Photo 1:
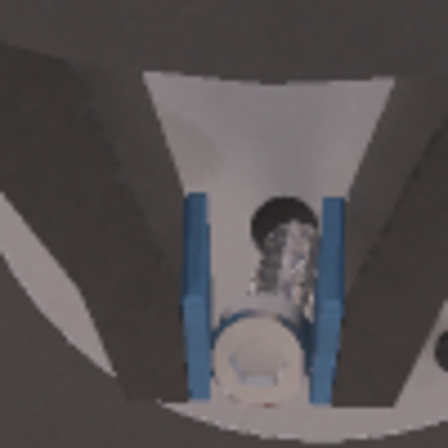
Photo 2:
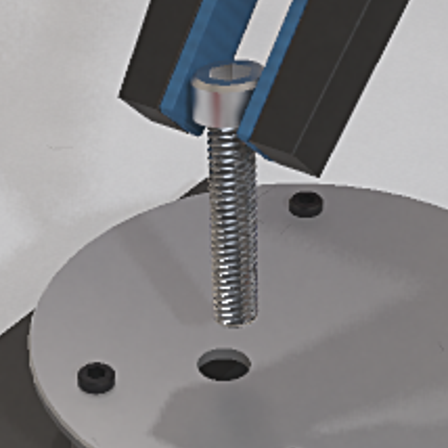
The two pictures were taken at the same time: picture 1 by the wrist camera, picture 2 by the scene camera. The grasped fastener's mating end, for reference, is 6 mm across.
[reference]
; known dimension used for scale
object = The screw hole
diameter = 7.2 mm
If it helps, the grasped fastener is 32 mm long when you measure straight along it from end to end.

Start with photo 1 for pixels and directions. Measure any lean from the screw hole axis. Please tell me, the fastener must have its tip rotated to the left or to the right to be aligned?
To the left.

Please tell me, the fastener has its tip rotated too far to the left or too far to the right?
Too far to the right.

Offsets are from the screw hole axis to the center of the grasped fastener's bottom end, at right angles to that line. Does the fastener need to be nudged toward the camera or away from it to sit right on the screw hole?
Away from it

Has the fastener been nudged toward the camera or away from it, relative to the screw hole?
Toward it

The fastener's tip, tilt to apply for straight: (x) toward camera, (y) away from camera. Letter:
x

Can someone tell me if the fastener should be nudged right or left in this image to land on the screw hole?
It should be nudged left.

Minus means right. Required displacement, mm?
1.1 mm

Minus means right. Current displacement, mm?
-1.1 mm
